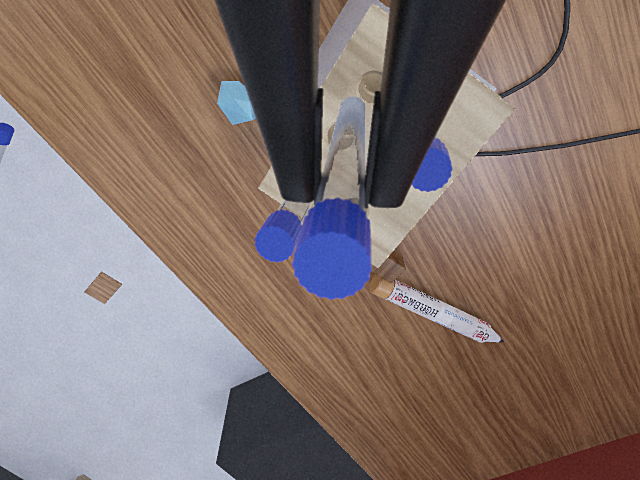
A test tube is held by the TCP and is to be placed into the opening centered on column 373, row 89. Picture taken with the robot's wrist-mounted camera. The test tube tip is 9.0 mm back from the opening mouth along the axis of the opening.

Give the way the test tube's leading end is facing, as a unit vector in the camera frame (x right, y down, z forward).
[0.10, -0.47, 0.88]
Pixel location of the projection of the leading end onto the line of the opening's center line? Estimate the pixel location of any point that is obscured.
(371, 93)
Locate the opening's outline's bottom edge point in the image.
(372, 104)
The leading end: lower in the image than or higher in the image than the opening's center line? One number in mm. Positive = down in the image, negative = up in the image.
5.2
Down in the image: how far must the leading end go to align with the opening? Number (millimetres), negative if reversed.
-5.2
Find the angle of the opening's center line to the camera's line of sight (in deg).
8°
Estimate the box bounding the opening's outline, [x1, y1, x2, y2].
[358, 73, 387, 103]
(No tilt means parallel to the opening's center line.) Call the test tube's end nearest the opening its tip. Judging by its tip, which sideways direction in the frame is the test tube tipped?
Left
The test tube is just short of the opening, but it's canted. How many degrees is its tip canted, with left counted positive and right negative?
+4°
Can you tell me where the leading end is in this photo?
(352, 109)
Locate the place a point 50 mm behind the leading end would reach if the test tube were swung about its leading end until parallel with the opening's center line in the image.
(329, 150)
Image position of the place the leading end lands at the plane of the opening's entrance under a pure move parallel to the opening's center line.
(355, 104)
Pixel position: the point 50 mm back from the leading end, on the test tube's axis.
(345, 160)
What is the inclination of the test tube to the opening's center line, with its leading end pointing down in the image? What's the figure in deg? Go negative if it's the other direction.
-2
